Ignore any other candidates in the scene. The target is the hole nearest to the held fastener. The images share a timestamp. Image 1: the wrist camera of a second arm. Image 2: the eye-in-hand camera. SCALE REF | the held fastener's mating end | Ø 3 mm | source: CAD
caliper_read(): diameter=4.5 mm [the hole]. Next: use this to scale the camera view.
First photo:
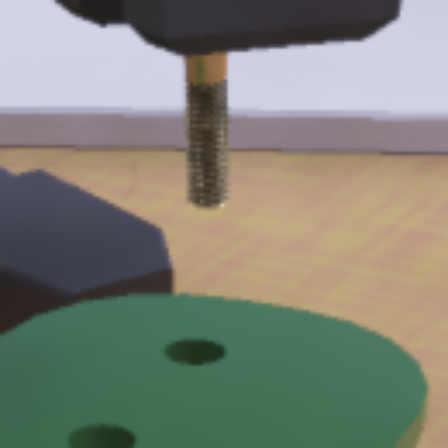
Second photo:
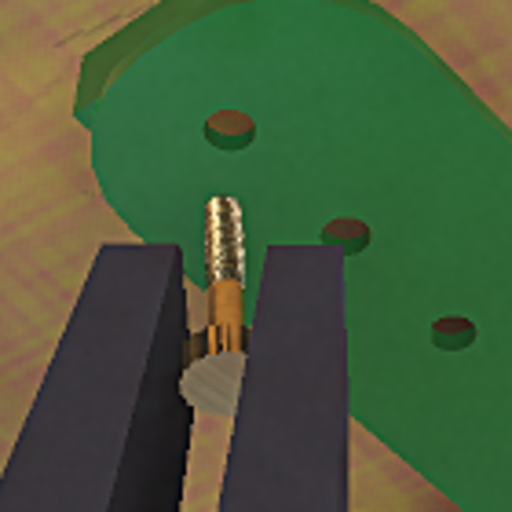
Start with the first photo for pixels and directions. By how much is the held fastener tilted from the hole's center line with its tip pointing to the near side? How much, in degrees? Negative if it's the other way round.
-5

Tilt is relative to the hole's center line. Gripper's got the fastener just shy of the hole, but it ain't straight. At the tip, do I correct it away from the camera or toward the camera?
Toward

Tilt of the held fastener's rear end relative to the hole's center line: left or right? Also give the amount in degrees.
2° left

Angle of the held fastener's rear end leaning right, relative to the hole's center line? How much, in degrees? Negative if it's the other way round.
-2

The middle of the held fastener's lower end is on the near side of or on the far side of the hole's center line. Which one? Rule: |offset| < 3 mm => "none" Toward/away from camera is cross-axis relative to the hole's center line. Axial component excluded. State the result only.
none

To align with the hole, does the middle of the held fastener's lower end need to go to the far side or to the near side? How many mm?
0.5 mm to the near side
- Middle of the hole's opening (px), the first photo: [194, 351]
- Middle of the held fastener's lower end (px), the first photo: [208, 200]
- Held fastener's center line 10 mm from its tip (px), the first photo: [205, 65]
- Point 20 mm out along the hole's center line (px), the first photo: [197, 81]
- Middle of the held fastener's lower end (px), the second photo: [222, 208]
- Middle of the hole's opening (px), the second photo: [229, 130]
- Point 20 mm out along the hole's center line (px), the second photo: [217, 291]
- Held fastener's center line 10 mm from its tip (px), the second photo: [225, 299]
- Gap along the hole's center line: 11.3 mm
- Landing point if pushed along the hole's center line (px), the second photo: [229, 121]
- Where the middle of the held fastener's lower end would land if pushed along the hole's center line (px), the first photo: [206, 349]

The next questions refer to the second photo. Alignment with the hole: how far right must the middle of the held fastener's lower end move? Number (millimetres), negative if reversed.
0.1

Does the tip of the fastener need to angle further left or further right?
Further right

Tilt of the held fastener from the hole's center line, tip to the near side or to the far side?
Near side

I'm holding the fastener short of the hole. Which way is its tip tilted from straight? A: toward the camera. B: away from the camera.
A
